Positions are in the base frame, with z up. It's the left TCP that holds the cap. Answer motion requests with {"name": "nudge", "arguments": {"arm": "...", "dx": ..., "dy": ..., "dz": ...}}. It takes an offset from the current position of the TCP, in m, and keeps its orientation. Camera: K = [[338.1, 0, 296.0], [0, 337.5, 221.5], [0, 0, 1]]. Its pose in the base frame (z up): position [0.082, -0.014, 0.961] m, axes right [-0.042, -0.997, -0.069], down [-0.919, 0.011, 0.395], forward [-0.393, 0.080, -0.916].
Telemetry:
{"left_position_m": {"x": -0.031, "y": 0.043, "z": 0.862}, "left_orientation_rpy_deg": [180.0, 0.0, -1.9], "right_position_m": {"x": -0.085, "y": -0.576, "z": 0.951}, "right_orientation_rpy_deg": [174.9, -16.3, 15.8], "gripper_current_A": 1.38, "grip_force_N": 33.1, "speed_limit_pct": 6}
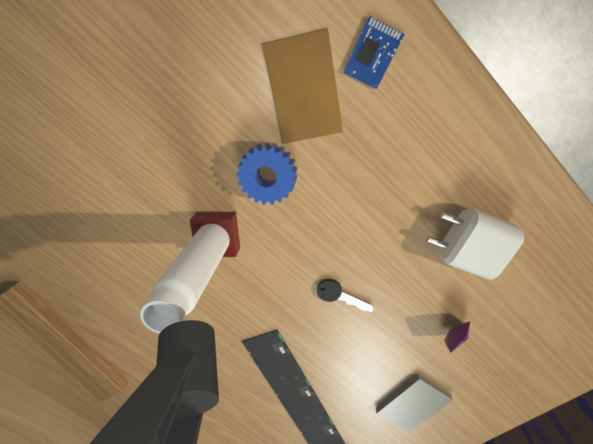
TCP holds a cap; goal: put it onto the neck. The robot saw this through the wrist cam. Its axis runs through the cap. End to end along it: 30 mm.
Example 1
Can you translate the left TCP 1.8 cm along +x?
{"name": "nudge", "arguments": {"arm": "left", "dx": 0.018, "dy": 0.000, "dz": 0.000}}
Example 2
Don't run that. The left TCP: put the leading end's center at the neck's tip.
{"name": "nudge", "arguments": {"arm": "left", "dx": 0.003, "dy": 0.016, "dz": -0.008}}
